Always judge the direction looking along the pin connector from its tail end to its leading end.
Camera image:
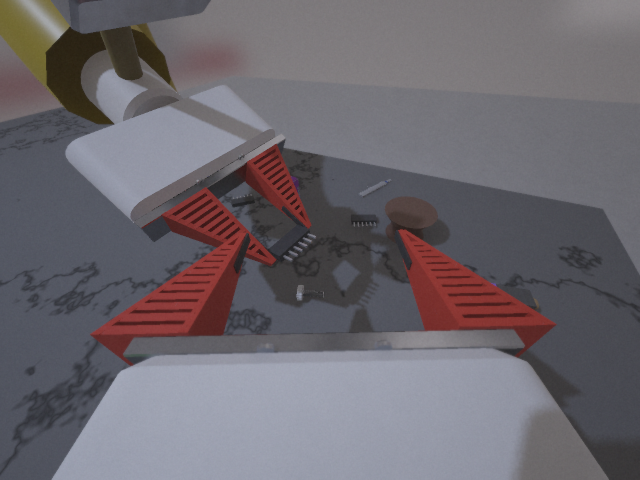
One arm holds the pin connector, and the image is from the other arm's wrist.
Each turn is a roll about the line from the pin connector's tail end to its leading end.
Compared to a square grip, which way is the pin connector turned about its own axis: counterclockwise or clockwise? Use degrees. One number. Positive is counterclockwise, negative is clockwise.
+4
